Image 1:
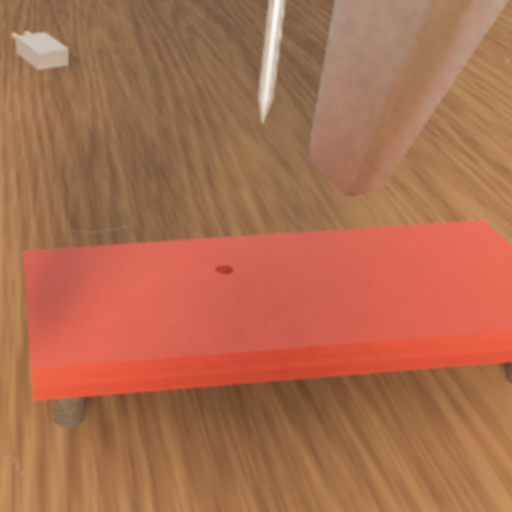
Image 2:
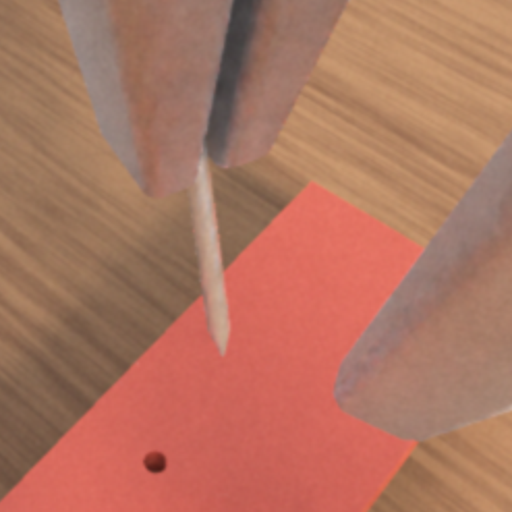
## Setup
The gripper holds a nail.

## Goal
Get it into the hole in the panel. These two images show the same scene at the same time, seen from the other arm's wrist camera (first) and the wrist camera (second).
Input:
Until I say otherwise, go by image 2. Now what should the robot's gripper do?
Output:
Swing the nail's top 13° right and 18° to the near side, pivoting on its leading end. Shift the nail 6.1 mm left and 0.5 mm to the far side. Then slide it straight in.
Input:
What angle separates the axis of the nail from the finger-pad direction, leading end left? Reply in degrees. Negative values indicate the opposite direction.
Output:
0
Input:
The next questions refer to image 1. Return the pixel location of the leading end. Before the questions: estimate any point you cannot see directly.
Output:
(262, 122)
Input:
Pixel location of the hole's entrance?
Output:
(224, 269)
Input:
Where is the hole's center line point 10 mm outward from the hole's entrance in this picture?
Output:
(228, 218)
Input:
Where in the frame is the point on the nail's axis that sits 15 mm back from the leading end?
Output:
(274, 20)
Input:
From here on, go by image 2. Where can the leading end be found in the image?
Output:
(222, 355)
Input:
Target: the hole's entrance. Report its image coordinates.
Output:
(155, 462)
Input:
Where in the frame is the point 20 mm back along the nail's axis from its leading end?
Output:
(200, 197)
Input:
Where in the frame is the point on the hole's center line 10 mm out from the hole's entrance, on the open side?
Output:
(159, 425)
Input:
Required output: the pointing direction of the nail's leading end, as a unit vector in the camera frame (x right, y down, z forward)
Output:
[0.17, 0.86, 0.48]
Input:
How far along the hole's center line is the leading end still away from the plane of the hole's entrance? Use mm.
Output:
28.9 mm
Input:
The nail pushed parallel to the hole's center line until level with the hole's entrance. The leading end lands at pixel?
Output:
(202, 474)
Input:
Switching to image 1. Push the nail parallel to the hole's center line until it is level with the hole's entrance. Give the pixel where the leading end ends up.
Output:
(248, 285)
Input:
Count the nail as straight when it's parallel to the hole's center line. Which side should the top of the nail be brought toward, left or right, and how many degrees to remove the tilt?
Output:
Left, 2°
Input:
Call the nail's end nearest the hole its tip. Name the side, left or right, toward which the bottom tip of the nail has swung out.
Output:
left
